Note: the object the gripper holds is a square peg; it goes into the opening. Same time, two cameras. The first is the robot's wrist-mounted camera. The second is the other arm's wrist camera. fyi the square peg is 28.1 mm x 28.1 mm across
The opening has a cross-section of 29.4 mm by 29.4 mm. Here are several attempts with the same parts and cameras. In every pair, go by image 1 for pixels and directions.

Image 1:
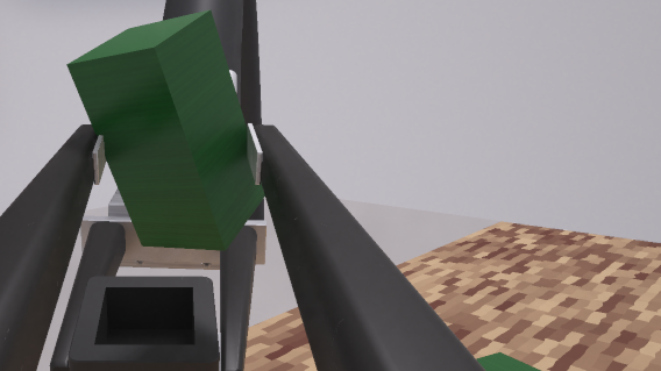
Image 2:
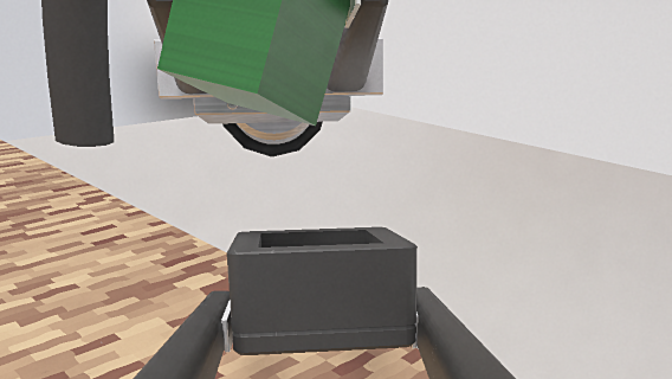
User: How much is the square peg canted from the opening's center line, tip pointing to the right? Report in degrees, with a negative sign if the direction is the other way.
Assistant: 19
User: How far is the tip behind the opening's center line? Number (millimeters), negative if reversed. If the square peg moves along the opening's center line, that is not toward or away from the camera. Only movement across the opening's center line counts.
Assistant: -1
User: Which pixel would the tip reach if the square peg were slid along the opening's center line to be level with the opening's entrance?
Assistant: (202, 316)
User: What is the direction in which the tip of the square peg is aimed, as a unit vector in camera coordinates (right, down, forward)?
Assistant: [0.31, 0.87, 0.37]

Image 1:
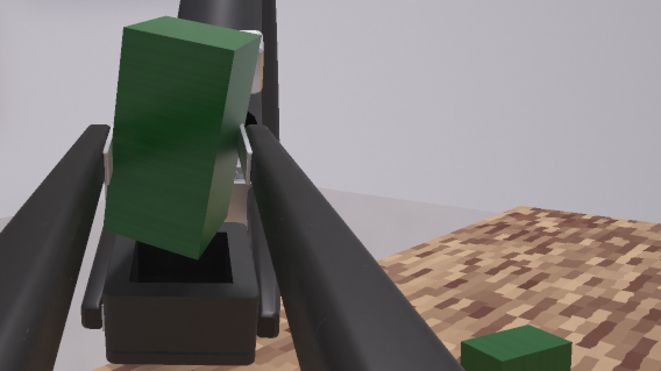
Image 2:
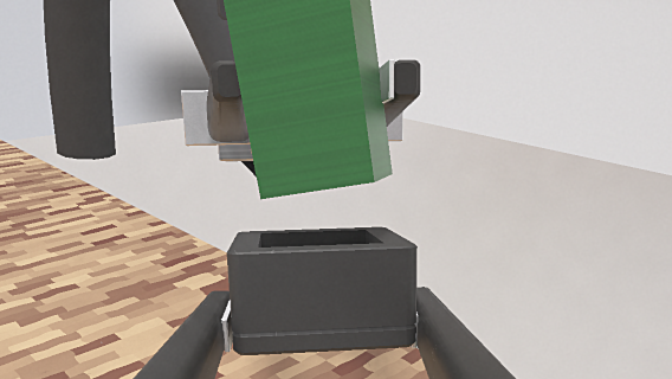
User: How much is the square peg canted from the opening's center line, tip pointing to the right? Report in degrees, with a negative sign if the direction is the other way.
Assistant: -8
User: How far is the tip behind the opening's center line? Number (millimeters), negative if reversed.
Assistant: -3
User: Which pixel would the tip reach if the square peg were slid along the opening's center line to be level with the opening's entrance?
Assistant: (168, 260)
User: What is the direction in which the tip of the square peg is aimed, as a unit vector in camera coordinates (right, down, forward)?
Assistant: [-0.14, 0.92, 0.38]

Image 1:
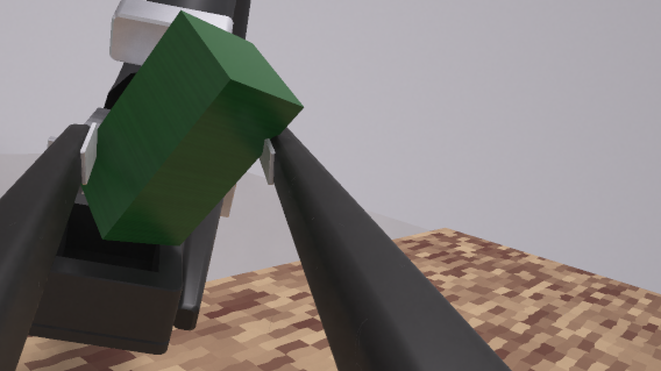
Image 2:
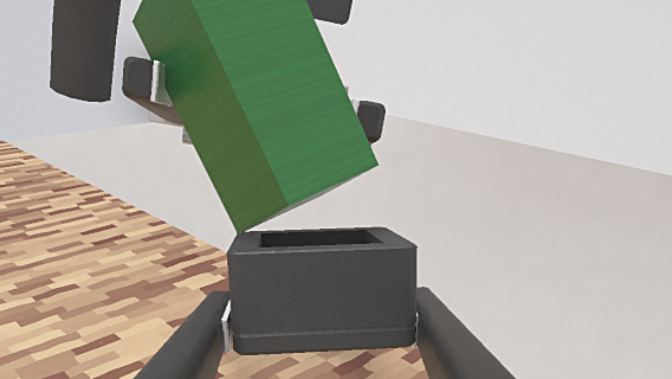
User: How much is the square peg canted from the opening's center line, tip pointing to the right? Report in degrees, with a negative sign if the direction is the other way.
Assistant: -23
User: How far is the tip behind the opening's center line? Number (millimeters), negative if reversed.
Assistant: 2
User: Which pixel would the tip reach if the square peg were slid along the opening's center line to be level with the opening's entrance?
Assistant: (121, 232)
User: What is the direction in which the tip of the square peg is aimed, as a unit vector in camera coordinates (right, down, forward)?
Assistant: [-0.57, 0.70, 0.44]

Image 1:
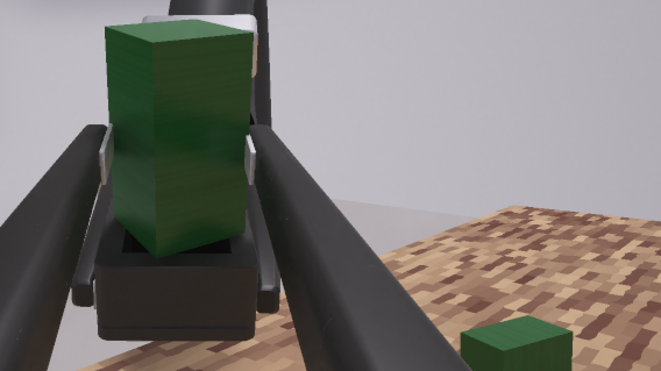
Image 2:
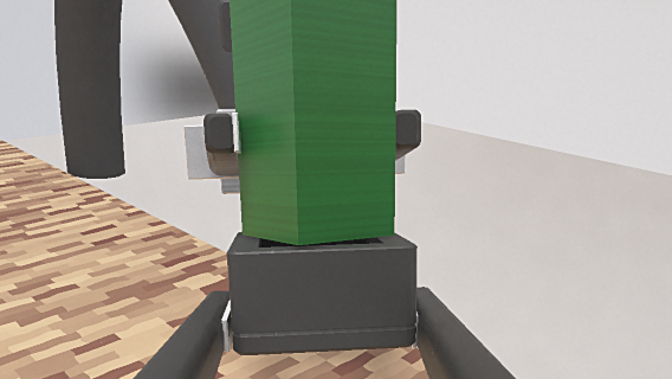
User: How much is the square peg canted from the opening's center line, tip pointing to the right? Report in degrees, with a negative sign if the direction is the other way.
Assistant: 0
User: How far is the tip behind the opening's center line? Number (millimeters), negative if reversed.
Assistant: 0
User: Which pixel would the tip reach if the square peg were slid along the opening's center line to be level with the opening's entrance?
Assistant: (177, 226)
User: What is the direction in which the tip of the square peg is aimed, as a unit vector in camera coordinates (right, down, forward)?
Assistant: [0.00, 0.93, 0.36]

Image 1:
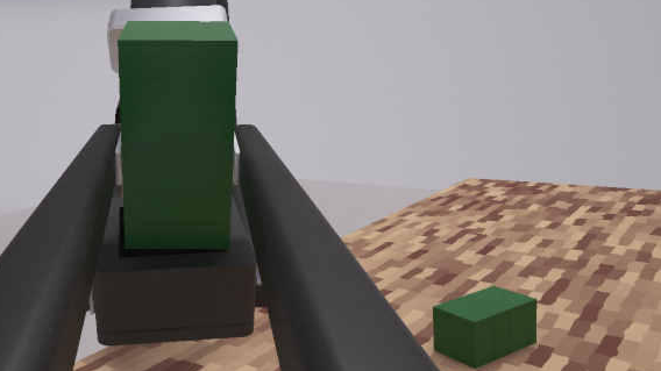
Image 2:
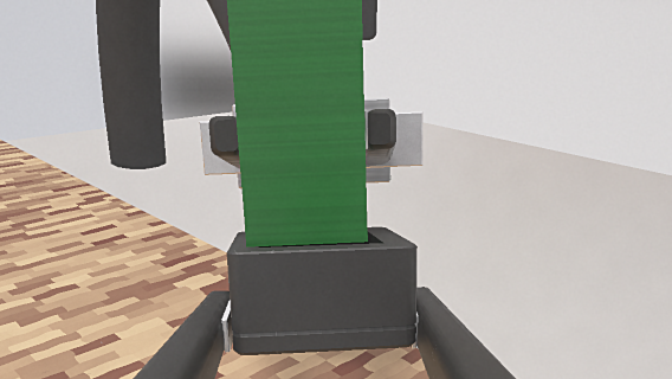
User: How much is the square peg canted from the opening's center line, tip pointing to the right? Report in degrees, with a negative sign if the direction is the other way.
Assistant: -1
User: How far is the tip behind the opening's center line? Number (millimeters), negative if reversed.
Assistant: 1
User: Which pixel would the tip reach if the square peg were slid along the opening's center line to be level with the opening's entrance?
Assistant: (177, 225)
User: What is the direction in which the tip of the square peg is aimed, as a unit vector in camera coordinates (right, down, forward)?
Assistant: [0.00, 0.93, 0.38]
